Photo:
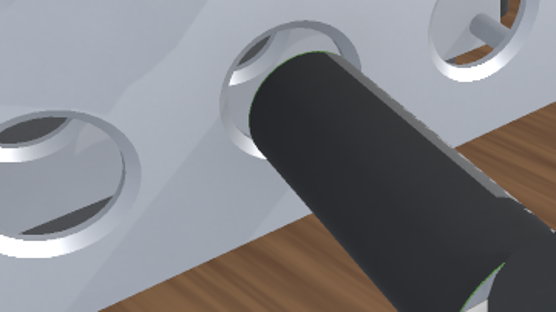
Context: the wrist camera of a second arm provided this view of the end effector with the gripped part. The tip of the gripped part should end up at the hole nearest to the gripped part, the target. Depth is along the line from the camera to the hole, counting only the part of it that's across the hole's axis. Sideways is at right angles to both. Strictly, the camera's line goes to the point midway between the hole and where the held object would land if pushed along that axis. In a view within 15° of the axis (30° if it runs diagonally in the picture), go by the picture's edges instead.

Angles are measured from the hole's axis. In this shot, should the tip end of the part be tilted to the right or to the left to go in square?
It should be tilted to the right.

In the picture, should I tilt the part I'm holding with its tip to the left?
No

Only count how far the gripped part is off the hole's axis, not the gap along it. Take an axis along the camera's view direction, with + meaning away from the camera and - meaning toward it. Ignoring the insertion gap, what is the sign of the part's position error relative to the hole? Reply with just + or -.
+

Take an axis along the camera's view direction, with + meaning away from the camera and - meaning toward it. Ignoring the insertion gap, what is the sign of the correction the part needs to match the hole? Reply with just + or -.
-
